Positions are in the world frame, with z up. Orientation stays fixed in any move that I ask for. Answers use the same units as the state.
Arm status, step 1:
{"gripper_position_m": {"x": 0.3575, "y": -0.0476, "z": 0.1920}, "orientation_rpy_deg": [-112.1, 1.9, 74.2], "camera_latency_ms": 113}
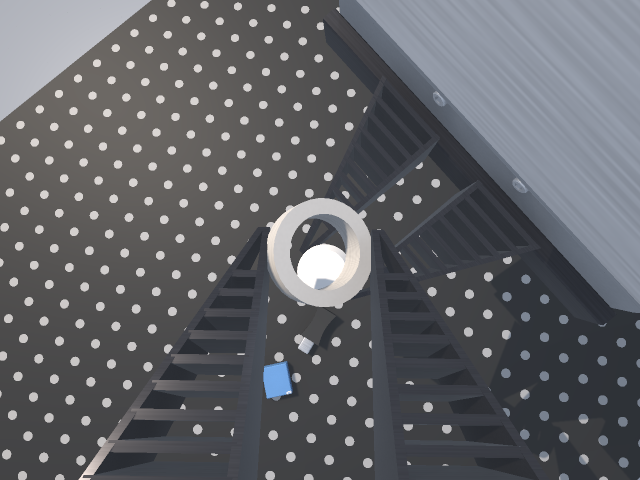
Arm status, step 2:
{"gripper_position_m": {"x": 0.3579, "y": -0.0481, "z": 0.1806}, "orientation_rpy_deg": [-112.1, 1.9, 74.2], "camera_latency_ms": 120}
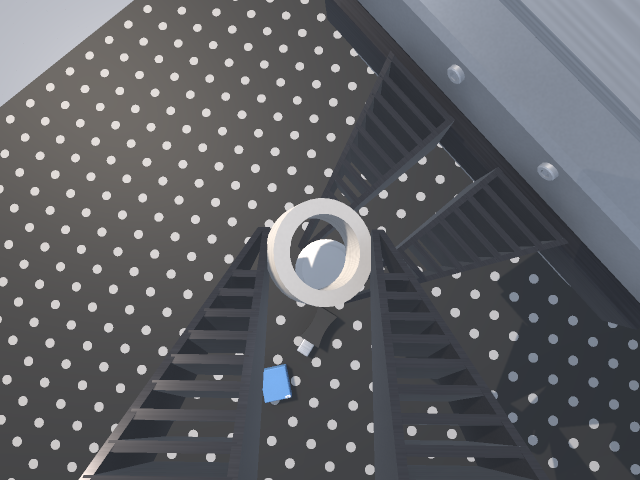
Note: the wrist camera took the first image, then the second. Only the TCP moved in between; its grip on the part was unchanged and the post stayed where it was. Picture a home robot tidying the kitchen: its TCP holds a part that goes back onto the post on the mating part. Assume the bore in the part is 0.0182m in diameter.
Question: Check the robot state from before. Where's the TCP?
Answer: {"x": 0.3579, "y": -0.0481, "z": 0.1806}
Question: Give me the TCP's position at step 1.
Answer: {"x": 0.3575, "y": -0.0476, "z": 0.1920}
